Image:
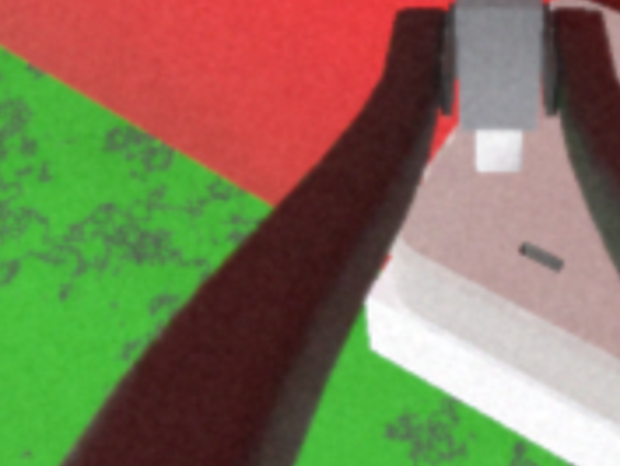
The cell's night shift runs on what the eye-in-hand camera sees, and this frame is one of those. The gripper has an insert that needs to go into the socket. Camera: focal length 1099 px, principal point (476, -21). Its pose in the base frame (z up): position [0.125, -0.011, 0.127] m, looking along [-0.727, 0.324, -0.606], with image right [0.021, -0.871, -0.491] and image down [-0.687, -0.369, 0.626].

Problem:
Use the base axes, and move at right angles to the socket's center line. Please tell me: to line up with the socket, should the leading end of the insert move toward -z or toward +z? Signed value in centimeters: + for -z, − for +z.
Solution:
0.03
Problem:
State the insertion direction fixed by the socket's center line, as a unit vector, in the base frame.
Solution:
[-1.00, 0.00, 0.00]
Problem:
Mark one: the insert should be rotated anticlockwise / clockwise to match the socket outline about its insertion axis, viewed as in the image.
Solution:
clockwise
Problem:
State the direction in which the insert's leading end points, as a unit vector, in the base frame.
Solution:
[-1.00, -0.04, -0.01]
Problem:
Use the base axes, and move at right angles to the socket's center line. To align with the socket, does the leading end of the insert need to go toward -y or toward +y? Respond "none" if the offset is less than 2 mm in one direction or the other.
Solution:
-y
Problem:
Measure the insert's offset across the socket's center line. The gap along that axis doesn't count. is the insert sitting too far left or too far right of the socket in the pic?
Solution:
too far left
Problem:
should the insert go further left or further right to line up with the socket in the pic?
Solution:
further right
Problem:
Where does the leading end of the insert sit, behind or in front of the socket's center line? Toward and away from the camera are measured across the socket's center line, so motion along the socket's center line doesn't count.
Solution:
behind
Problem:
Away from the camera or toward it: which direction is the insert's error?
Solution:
Away from the camera.
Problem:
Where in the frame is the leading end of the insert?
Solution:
(498, 166)
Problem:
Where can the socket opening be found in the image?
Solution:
(541, 256)
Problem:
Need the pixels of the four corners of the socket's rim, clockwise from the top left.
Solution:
(524, 239), (566, 260), (558, 273), (516, 252)
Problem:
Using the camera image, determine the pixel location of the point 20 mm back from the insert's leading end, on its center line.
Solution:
(498, 72)
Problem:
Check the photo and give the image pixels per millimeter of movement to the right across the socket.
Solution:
6.9
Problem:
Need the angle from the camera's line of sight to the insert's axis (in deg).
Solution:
34
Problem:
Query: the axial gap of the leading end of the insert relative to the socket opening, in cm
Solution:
1.78
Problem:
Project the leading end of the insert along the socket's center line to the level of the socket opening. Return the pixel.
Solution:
(494, 234)
